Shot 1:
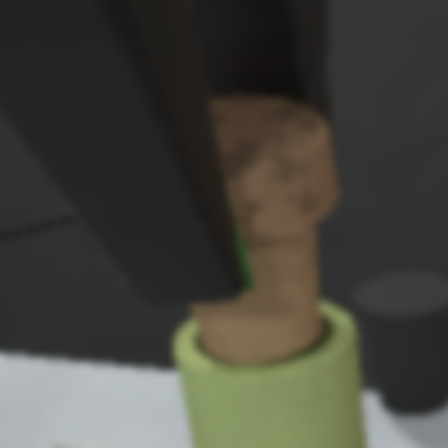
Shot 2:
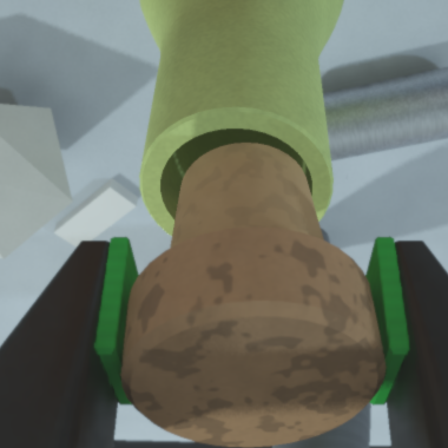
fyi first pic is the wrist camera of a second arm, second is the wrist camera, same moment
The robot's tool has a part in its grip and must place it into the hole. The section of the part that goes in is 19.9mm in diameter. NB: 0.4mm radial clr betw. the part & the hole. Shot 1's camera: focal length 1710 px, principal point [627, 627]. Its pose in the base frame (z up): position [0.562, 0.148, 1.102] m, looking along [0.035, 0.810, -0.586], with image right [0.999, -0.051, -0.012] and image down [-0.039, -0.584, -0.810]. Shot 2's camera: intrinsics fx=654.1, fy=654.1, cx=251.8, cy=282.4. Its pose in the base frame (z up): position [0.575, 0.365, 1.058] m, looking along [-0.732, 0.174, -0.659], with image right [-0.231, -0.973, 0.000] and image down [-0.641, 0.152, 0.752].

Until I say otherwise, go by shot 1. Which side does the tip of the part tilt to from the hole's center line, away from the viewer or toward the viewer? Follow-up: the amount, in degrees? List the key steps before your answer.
Tip at [261, 333]
30 mm back along its center line: [225, 137]
If it were straight, that would be at [231, 133]
The difference has a component of 2.5 px toward the viewer
At about 2.52 px/mm, that's 2.5 / 2.52 = 1.0 mm
Its rear end leans asin(1.0 / 30) = 2° that way, so its tip points away from the viewer
Final answer: away, 2 degrees

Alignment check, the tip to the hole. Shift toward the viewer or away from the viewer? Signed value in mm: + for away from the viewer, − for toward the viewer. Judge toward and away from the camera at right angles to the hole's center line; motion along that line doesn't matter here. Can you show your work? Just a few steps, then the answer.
Shot 1: tip at [261, 333], hole at [264, 333]
Shot 2: tip at [244, 194], hole at [236, 191]
Let g be the gap along the axis, d the offset away from shot 1's camera, and s the offset to the right in shot 1
s ≈ -0.4 mm
In shot 1 it looks 0.1 mm out along the axis: 0.9 g + 0.43 d = 0.1
In shot 2 it looks 1.1 mm across the axis (right is positive): -0.9 d - 0.44 s = 1.1
Solving: g = 0.6 mm, d = -1.0 mm
Final answer: 1.0

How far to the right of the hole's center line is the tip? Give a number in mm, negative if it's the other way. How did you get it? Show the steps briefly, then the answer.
Tip at [261, 333], hole at [264, 333]
Gap along the axis ≈ 0.5 mm
Pushed straight in, it lands at [262, 337]
Its miss has a component of 2.9 px to the left
Scale that way ≈ 6.9 px/mm
Offset = 2.9 / 6.9 = 0.4 mm
Final answer: -0.4

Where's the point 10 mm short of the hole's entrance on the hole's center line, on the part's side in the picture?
[255, 270]

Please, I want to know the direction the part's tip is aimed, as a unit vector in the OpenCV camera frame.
[0.03, 0.79, 0.62]

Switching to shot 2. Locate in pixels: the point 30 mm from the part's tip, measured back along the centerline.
[254, 385]

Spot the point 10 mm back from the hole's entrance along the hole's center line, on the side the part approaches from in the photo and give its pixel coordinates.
[235, 244]

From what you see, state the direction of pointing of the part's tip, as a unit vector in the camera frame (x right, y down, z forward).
[-0.04, -0.76, 0.65]

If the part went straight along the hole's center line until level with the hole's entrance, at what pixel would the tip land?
[244, 191]

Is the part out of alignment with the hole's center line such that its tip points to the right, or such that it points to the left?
left

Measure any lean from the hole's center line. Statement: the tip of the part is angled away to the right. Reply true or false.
false
